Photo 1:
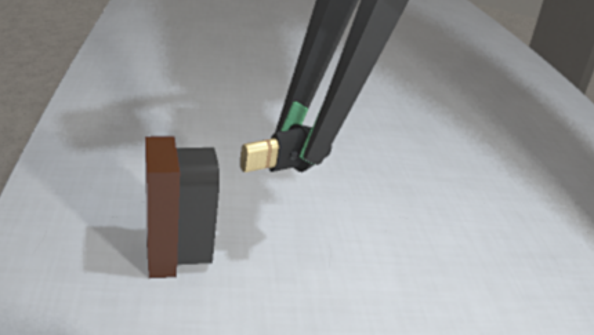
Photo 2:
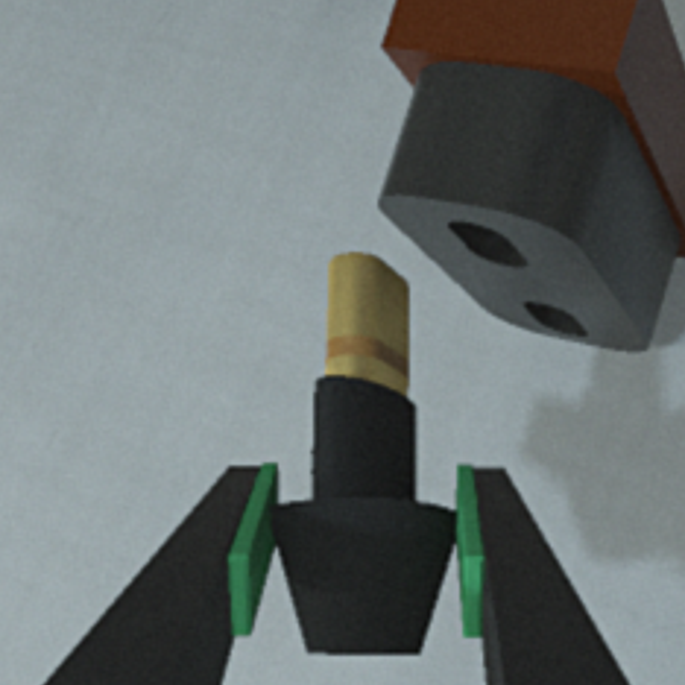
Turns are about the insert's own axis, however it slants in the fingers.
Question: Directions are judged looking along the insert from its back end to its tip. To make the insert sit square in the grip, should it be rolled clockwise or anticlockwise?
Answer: Clockwise
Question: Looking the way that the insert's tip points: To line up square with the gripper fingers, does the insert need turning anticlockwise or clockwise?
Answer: Clockwise
